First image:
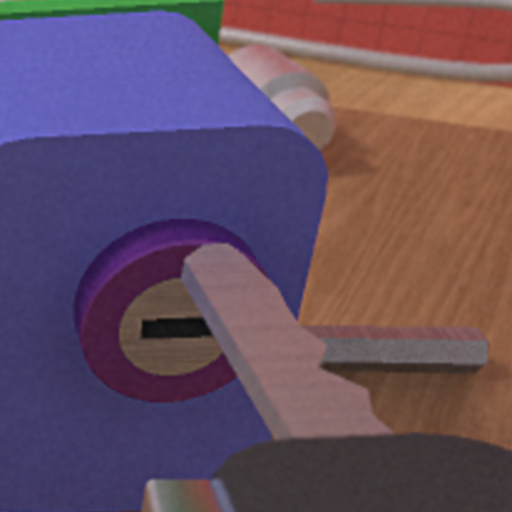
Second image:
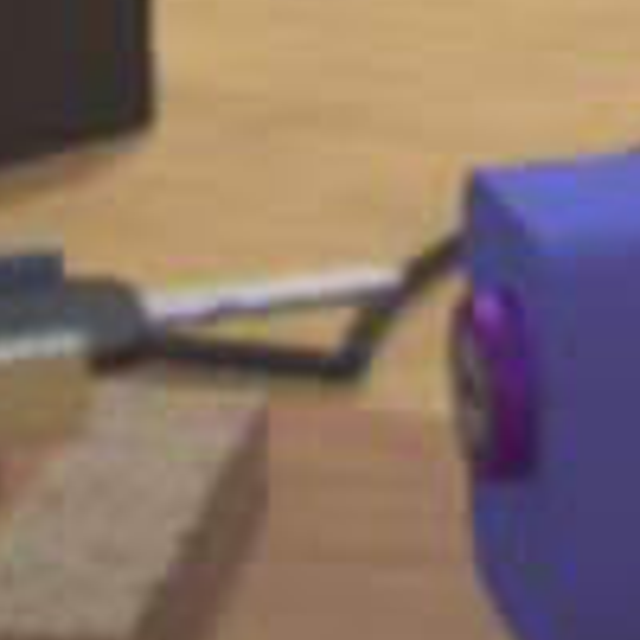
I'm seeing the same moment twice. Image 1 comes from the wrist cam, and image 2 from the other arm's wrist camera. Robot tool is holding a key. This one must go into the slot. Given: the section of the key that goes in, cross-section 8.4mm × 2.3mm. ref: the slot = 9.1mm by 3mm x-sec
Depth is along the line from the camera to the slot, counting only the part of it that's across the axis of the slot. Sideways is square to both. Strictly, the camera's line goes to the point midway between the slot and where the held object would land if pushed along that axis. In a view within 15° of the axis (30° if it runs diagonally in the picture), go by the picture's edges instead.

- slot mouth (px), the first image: (177, 327)
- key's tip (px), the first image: (214, 253)
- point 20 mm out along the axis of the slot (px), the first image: (224, 429)
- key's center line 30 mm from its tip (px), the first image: (334, 432)
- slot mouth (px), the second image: (470, 388)
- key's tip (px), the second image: (400, 283)
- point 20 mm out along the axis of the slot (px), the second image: (316, 408)
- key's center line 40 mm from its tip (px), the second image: (81, 324)
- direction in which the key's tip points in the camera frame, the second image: [0.94, -0.05, 0.33]
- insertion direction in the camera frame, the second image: [0.96, -0.05, 0.29]
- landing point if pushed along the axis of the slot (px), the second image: (467, 275)
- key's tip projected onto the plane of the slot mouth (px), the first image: (192, 217)
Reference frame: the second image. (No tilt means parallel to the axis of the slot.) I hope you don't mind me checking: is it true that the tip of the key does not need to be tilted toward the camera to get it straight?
No
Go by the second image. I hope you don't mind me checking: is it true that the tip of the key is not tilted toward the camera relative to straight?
Yes
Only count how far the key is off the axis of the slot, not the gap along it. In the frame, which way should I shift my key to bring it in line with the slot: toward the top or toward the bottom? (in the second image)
bottom
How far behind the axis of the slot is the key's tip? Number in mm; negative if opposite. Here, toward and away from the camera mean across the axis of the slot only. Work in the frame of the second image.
-5.2
